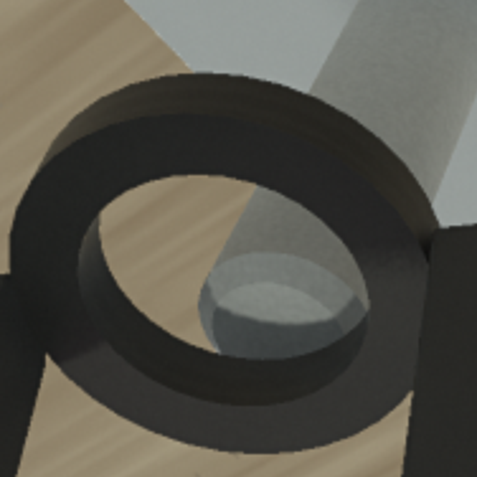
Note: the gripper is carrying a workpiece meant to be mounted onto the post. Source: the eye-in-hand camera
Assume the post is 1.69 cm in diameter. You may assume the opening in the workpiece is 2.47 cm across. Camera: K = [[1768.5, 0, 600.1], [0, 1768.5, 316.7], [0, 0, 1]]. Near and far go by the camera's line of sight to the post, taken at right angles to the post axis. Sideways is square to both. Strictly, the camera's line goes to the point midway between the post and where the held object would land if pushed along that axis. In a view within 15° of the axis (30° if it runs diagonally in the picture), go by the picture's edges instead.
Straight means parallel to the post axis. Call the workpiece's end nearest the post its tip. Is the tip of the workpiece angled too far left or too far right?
Too far left
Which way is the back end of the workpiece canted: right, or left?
It's canted right.
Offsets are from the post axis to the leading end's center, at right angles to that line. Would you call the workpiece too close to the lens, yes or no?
Yes
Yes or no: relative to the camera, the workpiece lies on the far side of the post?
No
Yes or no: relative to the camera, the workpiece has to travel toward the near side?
No
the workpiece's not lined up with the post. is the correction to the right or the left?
to the right
